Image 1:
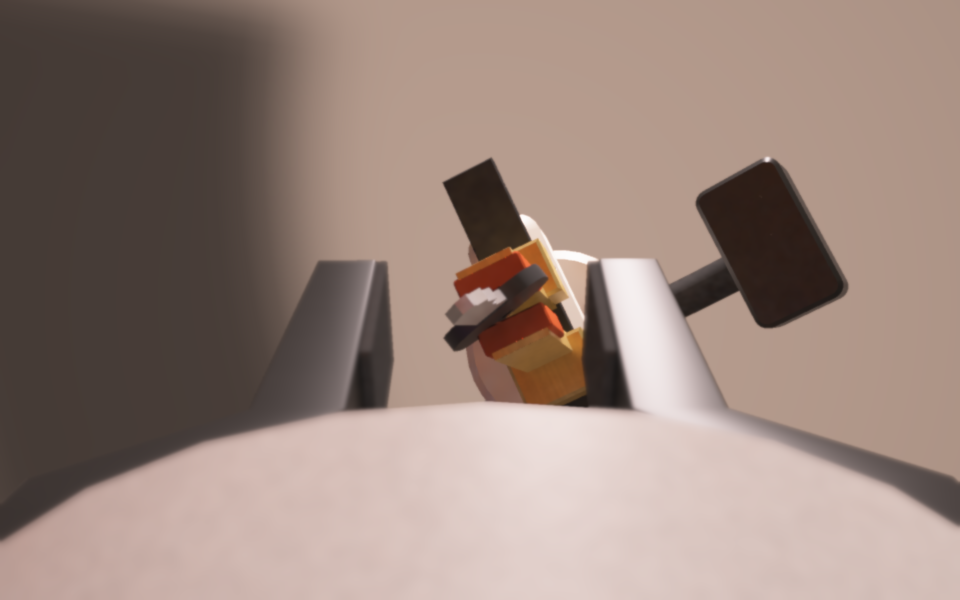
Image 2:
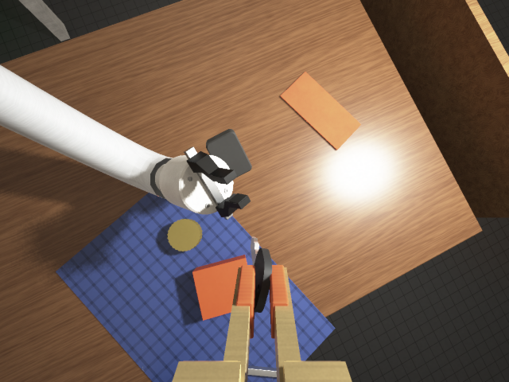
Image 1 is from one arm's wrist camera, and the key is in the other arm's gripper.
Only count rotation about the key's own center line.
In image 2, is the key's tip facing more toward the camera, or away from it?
Away
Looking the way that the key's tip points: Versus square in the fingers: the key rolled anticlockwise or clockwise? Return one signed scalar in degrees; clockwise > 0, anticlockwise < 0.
14
